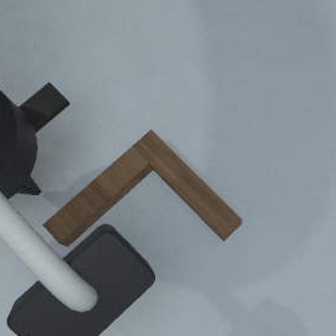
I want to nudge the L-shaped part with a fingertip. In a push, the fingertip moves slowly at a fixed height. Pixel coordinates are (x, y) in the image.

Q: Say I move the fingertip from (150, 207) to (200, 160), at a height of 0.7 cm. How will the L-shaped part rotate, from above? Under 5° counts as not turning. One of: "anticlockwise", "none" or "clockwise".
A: anticlockwise
